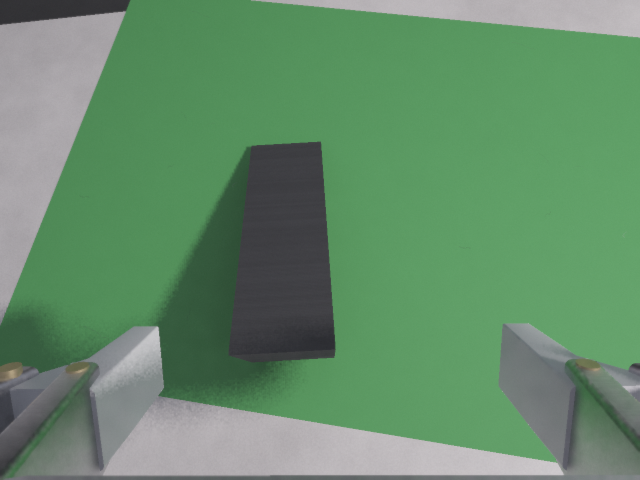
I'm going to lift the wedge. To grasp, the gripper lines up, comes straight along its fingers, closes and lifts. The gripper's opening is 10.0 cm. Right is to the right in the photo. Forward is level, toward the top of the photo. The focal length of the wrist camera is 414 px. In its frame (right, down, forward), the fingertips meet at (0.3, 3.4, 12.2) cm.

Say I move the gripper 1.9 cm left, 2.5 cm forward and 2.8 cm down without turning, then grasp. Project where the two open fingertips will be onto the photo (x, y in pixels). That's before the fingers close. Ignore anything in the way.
(150, 294) and (412, 291)

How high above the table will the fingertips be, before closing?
4.5 cm

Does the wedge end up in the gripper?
Yes.

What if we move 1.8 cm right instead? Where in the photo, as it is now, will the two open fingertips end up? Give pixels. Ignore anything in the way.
(221, 357) and (563, 355)

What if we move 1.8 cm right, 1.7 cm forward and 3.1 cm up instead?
(197, 276) and (619, 272)

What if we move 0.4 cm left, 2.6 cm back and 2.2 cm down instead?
(163, 443) and (471, 442)

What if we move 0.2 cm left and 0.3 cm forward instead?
(155, 348) and (492, 346)
